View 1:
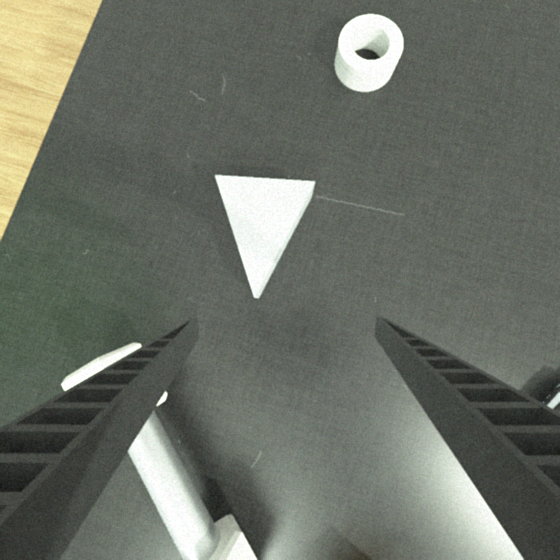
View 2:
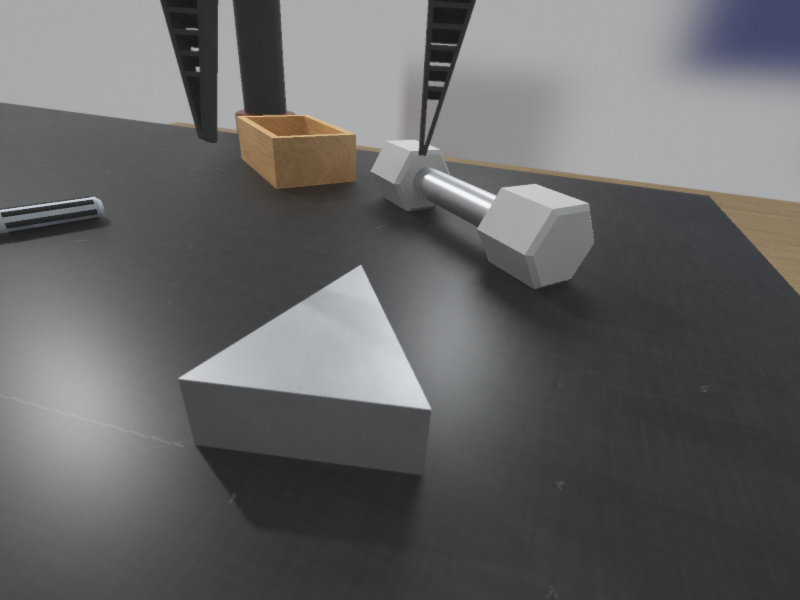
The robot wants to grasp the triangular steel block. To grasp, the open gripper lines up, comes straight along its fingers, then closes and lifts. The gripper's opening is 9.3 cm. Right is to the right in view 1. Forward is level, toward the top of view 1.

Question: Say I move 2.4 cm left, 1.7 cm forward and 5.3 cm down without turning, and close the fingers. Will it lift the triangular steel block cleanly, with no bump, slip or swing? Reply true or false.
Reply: false
